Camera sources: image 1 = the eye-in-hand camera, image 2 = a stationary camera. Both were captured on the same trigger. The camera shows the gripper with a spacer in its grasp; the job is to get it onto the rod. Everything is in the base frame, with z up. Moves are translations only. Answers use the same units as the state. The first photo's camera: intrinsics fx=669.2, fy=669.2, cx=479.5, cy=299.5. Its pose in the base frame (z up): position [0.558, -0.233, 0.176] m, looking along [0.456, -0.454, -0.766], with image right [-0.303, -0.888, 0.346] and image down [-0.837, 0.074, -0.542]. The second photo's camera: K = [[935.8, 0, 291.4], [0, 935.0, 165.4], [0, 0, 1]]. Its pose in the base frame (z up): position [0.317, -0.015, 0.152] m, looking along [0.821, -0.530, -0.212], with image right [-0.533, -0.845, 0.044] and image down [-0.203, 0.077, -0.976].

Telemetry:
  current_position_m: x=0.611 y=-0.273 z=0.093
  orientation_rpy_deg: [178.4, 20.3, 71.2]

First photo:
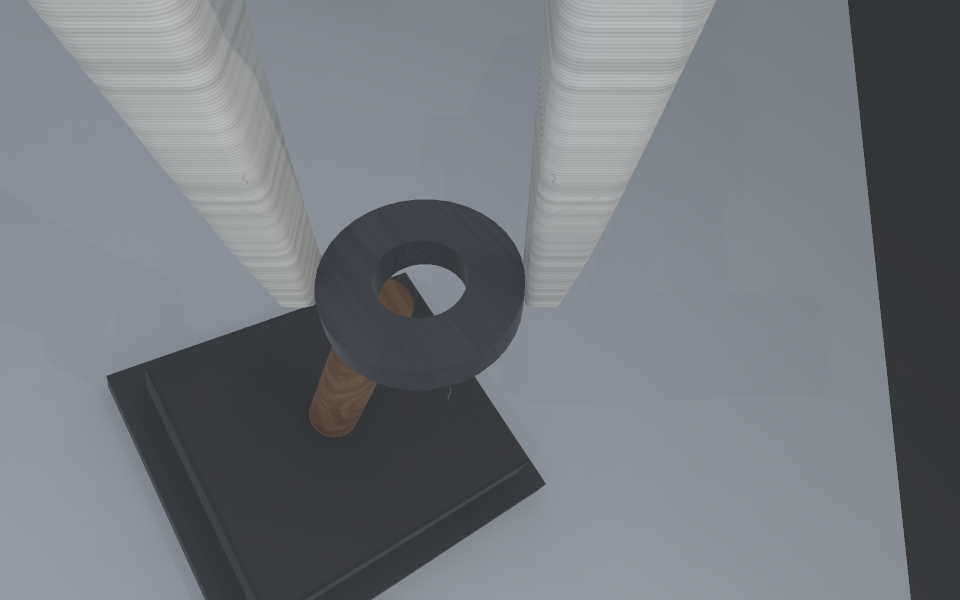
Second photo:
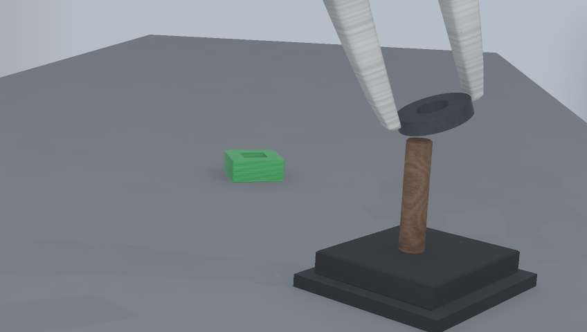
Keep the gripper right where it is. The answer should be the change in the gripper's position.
x=0.000 y=0.000 z=0.000

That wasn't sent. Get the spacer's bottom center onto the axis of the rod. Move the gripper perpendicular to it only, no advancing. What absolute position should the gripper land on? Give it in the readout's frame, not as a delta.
x=0.617 y=-0.270 z=0.093
